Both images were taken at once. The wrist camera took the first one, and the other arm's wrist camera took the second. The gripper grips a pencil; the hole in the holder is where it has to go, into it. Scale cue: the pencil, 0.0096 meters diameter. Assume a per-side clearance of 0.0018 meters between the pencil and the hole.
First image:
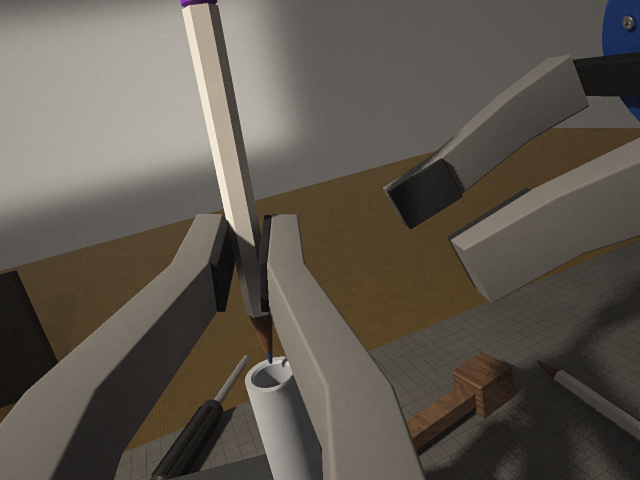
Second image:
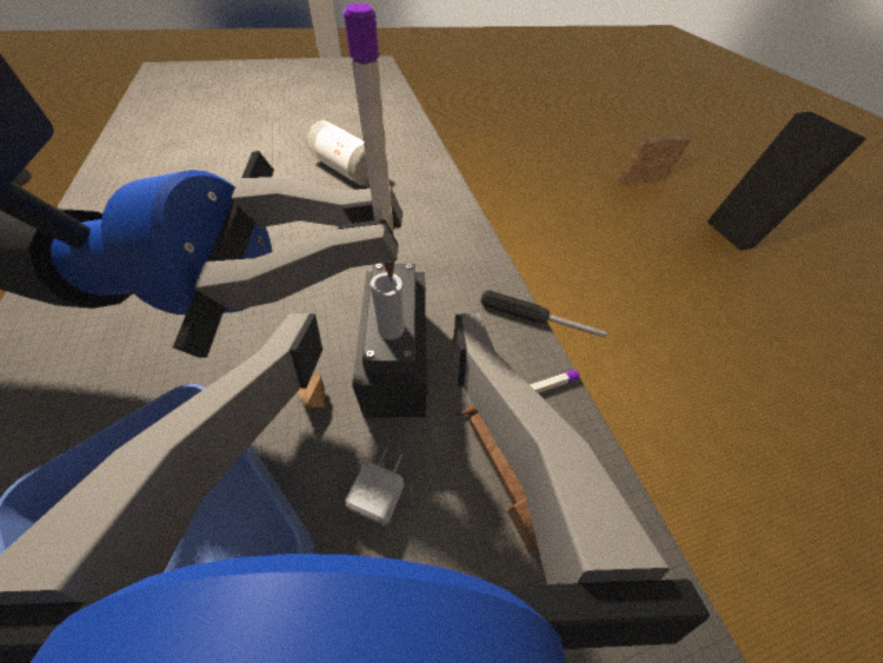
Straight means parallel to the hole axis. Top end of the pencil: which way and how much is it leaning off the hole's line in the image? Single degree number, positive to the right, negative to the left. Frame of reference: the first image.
3°
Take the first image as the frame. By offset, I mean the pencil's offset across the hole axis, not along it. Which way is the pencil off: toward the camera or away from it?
Away from the camera, 3.1 mm.
